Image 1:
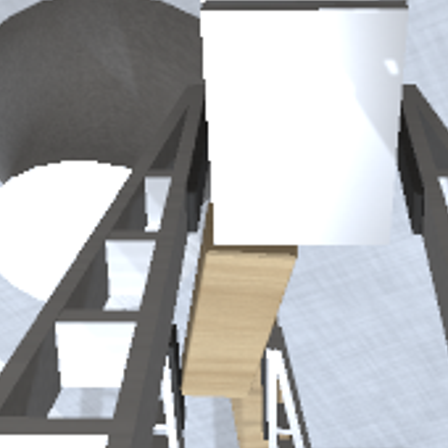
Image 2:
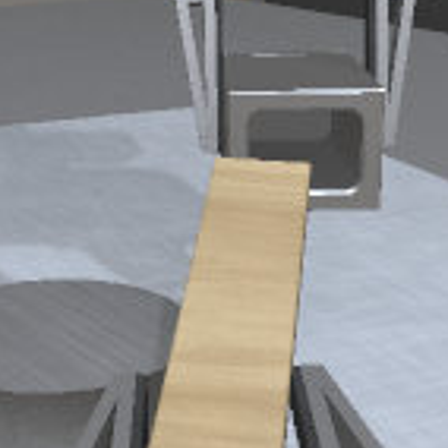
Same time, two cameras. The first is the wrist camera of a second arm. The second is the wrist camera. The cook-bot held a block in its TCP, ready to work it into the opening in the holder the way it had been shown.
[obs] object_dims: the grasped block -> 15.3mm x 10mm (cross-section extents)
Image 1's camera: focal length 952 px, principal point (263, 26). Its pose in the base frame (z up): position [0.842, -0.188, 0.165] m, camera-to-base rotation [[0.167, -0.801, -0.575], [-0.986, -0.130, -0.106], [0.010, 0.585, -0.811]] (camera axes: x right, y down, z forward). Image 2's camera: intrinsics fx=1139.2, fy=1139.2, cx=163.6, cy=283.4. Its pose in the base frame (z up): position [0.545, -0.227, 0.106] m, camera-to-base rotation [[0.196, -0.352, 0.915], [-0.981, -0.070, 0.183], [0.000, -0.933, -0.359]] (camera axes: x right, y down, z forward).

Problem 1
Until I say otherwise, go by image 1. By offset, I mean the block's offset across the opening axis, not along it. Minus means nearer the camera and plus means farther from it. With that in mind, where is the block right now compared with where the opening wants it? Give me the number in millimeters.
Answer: +3.2 mm
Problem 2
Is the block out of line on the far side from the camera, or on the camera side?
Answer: On the far side from the camera, 3.2 mm.
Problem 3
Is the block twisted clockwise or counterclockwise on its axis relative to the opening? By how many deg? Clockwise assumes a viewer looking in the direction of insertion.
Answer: 2° clockwise
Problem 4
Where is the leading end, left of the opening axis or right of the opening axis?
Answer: Left
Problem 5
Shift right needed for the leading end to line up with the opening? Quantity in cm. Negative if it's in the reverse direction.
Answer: +0.80
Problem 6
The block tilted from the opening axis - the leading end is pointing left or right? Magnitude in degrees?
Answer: 8° right
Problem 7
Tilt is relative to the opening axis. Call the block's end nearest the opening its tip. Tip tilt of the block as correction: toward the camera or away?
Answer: As correction, the tip should be tilted 17° away from the camera.
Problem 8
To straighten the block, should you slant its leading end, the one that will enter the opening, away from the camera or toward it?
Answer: away
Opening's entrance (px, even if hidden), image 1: (300, 198)
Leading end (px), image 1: (252, 228)
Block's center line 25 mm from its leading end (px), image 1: (236, 289)
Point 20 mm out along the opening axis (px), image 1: (300, 282)
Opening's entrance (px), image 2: (305, 152)
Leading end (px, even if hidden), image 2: (261, 185)
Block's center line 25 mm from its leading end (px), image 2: (247, 275)
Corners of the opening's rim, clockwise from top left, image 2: (249, 112), (363, 110), (360, 190), (248, 192)
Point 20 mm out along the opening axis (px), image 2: (319, 181)
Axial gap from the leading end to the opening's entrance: 1.00 cm
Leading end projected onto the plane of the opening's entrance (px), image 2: (257, 170)
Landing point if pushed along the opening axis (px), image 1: (250, 184)
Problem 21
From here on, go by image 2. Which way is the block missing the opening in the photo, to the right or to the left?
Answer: It's missing it to the left.
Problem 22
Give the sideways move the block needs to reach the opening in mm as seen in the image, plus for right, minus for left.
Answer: +8.0 mm
